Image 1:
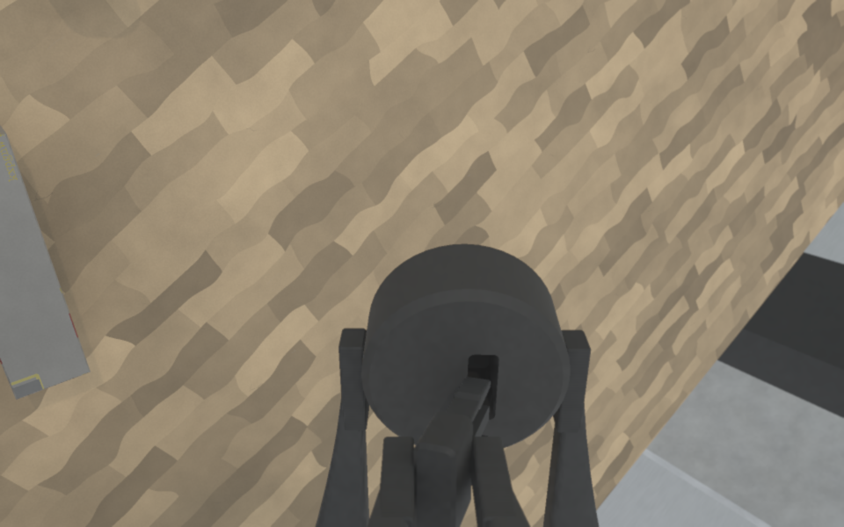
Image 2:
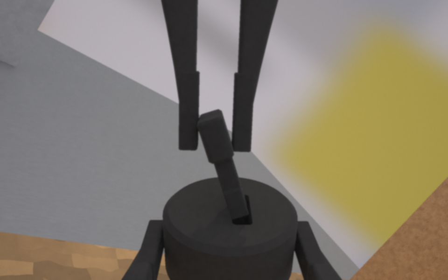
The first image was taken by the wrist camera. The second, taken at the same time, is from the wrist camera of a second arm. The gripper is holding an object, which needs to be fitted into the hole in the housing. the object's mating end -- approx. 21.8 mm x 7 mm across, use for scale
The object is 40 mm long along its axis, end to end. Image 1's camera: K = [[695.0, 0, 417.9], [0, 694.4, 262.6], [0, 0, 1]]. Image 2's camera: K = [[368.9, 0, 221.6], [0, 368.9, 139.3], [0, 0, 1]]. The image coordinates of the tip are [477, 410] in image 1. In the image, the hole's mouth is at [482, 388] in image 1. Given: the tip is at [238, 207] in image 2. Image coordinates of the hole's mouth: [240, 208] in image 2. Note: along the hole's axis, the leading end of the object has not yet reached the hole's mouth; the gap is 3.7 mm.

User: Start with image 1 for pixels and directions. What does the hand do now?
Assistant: Tilt the object's back end 16° to the right and 13° further from the camera, pivoting on its tip. Turn it 2° clockwise, as seen from its back end. Shift the object 0.20 cm to the right and 0.45 cm nearer to the camera. Then guide it straight in.

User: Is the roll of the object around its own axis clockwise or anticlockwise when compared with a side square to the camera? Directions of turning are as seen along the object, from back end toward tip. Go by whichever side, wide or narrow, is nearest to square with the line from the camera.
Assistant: anticlockwise

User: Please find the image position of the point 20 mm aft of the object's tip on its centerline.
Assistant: [457, 448]

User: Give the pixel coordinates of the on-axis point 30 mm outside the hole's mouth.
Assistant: [490, 467]

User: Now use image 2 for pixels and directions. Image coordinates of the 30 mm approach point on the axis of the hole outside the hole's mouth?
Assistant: [243, 145]

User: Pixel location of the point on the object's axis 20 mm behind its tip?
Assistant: [224, 163]

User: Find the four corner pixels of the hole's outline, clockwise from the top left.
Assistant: [230, 194], [248, 194], [253, 225], [232, 224]

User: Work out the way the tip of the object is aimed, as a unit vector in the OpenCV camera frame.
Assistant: [0.29, 0.93, 0.20]

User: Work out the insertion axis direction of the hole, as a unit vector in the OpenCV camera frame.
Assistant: [-0.02, 0.92, 0.39]

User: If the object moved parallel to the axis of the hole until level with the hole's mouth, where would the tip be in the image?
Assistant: [238, 215]

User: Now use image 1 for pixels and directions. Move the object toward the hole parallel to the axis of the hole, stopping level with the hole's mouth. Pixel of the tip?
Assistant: [476, 401]
